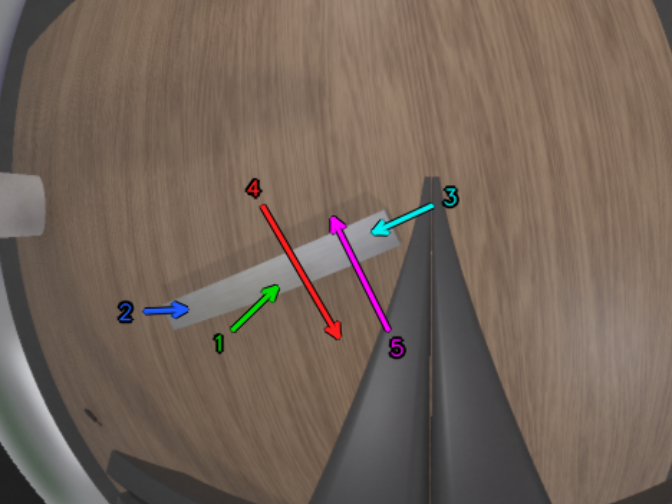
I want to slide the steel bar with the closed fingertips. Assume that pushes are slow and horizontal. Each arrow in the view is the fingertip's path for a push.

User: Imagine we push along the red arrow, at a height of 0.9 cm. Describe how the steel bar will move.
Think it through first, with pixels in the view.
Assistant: The push goes from (263, 206) to (338, 336).
In the view, it goes mostly down.
The center of mass is at (259, 282).
The push's line passes right of the center of mass.
Pushing down, right of the center of mass, turns it clockwise.
Answer: It slides, and turns clockwise by about 35° (seen from above).
